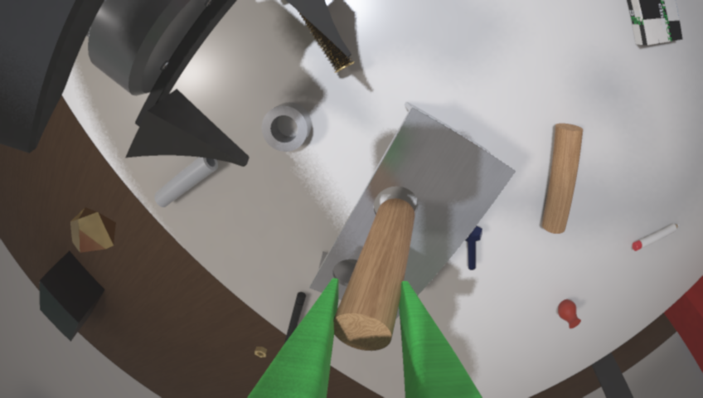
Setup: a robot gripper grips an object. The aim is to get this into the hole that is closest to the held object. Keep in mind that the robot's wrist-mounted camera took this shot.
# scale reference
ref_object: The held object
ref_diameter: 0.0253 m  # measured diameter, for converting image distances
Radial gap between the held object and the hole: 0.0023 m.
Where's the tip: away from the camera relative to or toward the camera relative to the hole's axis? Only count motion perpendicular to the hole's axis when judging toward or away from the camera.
Away
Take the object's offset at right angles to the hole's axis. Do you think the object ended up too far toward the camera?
No
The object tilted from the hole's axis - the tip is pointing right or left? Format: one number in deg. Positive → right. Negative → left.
12
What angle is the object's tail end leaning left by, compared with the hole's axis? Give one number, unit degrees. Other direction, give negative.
12
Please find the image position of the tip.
(396, 215)
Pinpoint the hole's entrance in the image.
(395, 206)
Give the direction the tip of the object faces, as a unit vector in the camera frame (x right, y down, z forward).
[0.26, -0.46, 0.85]
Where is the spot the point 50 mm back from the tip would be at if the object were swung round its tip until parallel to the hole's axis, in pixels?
(402, 264)
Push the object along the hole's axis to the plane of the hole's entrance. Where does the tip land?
(395, 213)
